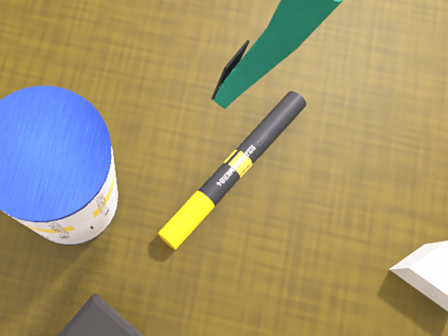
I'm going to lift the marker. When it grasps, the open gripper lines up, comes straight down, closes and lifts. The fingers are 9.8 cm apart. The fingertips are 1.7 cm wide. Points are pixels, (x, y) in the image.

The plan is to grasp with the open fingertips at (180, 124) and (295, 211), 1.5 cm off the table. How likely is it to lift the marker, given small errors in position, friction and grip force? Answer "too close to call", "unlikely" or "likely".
unlikely
